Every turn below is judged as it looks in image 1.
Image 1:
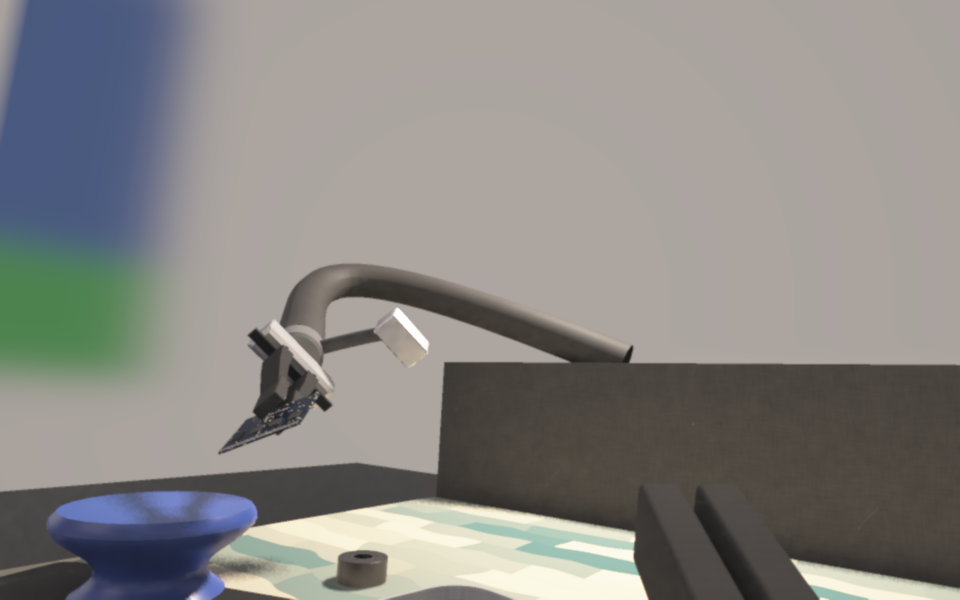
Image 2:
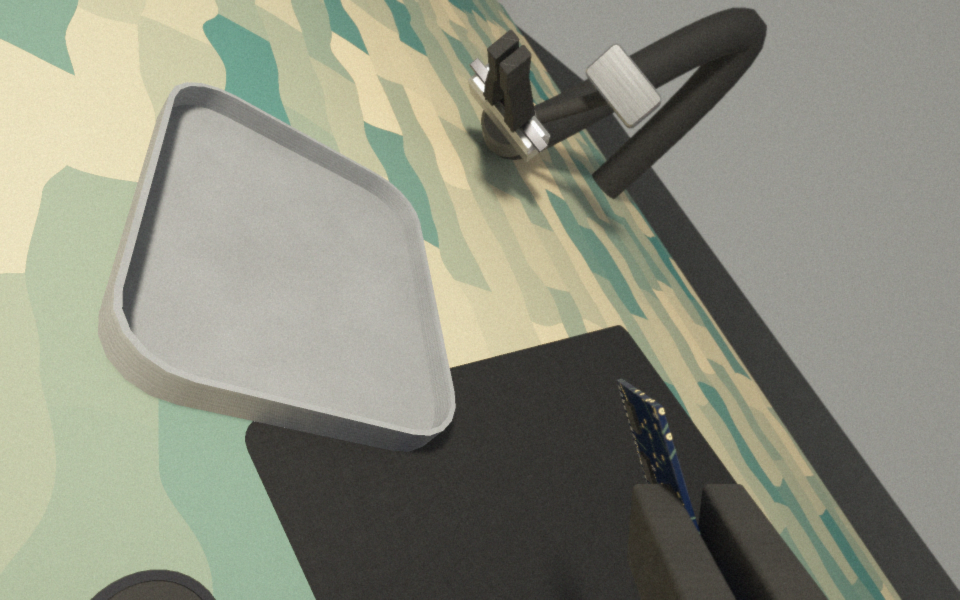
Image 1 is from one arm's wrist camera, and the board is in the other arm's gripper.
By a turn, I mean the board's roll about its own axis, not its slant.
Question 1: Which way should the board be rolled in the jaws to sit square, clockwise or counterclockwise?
counterclockwise
